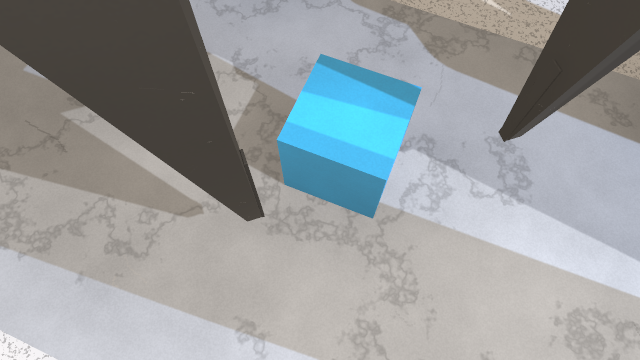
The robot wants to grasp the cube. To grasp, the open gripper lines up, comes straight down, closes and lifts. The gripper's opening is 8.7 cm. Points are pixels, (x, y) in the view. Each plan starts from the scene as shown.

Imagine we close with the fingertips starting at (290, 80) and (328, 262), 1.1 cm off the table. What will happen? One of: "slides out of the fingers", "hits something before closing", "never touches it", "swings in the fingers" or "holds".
slides out of the fingers

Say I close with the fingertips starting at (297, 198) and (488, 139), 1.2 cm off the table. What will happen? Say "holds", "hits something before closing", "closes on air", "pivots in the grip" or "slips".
slips

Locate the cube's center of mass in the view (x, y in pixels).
(347, 139)

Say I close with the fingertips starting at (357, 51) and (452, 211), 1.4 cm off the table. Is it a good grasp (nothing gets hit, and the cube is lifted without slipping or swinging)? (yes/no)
no

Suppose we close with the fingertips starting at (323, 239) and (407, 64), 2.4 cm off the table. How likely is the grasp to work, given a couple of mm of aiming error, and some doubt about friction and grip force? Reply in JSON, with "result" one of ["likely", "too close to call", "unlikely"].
{"result": "likely"}

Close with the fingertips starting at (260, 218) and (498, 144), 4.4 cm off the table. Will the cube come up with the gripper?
No

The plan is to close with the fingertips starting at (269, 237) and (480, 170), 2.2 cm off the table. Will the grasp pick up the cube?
No

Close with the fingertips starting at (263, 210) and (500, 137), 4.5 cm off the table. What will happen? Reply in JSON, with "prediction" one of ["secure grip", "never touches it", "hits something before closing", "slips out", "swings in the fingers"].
{"prediction": "never touches it"}
